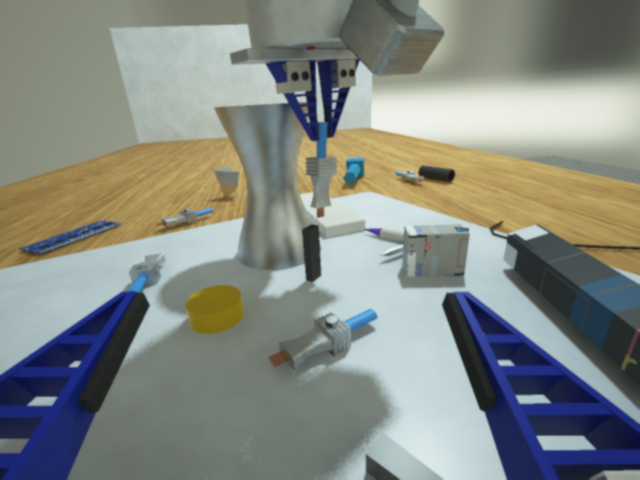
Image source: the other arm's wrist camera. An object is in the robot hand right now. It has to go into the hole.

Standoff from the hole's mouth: 4 mm
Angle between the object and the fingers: 8°
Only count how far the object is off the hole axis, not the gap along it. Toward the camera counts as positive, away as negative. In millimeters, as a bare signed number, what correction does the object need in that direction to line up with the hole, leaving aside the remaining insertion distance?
10
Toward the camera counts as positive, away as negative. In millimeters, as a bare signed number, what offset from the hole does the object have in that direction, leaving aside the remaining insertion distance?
-10
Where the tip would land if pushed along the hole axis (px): (321, 221)
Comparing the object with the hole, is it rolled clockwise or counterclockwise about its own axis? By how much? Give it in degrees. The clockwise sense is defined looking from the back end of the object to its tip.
Hard to tell from this view: probably between 39° clockwise and 9° counterclockwise. A closer look or another angle would help.
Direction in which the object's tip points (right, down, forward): [-0.01, 0.95, 0.32]
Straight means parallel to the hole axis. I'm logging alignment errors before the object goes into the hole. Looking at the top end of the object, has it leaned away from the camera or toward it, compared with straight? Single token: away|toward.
away
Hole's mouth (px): (310, 227)
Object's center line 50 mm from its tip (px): (321, 148)
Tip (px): (320, 217)
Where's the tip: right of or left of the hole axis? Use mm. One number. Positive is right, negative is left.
8
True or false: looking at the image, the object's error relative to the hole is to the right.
True
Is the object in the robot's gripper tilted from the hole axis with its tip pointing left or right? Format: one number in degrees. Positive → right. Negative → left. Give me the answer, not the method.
-4
